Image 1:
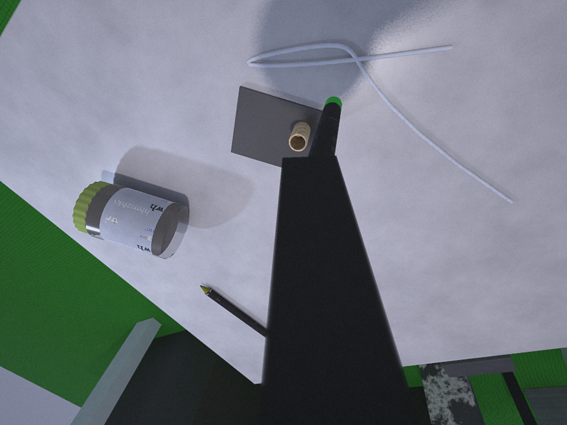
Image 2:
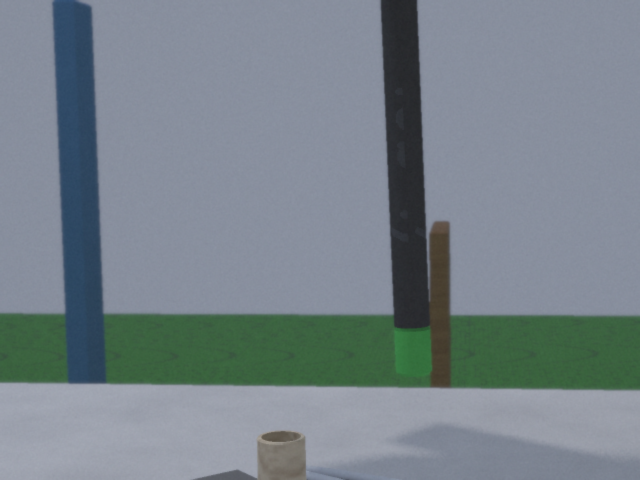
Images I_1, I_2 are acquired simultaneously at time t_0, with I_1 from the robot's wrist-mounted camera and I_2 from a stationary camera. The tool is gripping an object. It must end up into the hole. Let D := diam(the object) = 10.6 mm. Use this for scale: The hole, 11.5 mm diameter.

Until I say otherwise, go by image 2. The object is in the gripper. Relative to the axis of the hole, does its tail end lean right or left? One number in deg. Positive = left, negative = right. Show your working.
Leading end at (414, 374)
50 mm back along its center line: (407, 204)
If it were straight, that would be at (412, 204)
The difference has a component of 5.0 px left
At about 3.45 px/mm, that's 5.0 / 3.45 = 1.4 mm
Its tail end leans asin(1.4 / 50) = 2° that way, so its leading end points right
=> +2
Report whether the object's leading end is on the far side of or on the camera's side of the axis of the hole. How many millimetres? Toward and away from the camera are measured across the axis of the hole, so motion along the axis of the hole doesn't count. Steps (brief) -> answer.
Image 2: leading end at (414, 374), hole at (281, 436)
Image 1: leading end at (333, 104), hole at (297, 142)
Let g be the gap along the axis, d the offset away from image 2's camera, and s the offset to the right in image 2
s ≈ 39.0 mm
In image 2 it looks 17.0 mm out along the axis: 0.96 g + 0.27 d - 0.02 s = 17.0
In image 1 it looks 13.5 mm across the axis (right is positive): -0.83 d + 0.56 s = 13.5
Solving: g = 15.7 mm, d = 10.0 mm
=> 10.0 mm to the far side
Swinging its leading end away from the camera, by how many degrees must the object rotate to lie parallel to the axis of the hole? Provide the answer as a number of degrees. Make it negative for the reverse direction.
+1
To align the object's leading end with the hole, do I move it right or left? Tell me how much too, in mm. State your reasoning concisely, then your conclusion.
Leading end at (414, 374), hole at (281, 436)
Gap along the axis ≈ 15.5 mm
Pushed straight in, it lands at (414, 425)
Its miss has a component of 133.6 px right
Scale that way ≈ 3.43 px/mm
Offset = 133.6 / 3.43 = 39.0 mm
=> 39.0 mm left
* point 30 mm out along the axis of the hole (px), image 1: (292, 160)
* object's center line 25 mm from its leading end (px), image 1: (330, 117)
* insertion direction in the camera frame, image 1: [0.17, -0.58, 0.79]
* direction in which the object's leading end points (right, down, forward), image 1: [0.21, -0.58, 0.79]
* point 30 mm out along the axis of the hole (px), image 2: (278, 333)
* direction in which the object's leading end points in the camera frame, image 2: [0.05, 1.00, 0.08]
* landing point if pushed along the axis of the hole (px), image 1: (334, 98)
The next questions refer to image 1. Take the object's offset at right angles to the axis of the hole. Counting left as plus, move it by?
17.3 mm
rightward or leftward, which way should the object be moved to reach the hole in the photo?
leftward
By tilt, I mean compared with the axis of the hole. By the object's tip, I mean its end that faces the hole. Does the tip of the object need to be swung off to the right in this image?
No.
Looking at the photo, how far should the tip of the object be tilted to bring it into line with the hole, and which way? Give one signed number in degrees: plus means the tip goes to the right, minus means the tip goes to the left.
-2°
